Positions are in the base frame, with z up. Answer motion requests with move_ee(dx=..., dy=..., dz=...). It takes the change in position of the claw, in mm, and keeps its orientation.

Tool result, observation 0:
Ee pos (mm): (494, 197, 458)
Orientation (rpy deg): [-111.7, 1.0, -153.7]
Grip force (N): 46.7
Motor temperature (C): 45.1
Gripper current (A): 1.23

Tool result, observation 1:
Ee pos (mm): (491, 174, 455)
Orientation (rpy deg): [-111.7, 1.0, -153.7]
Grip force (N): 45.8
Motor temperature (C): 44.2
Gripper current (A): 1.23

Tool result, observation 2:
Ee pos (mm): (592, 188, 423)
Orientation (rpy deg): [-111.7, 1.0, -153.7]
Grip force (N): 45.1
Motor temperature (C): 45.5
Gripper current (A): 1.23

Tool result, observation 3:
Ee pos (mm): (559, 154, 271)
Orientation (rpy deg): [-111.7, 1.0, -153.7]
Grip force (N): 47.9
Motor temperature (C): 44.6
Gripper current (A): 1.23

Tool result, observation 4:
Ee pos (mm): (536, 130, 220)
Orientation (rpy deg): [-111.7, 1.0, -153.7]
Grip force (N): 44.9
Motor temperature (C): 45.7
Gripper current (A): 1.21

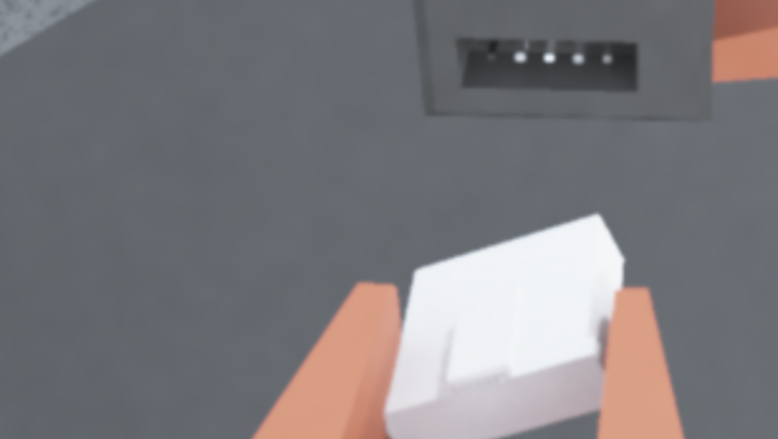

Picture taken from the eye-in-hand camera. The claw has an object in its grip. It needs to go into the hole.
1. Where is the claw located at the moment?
(536, 130, 220)
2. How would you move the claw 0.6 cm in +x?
move_ee(dx=6, dy=0, dz=0)
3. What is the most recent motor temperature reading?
45.7 C
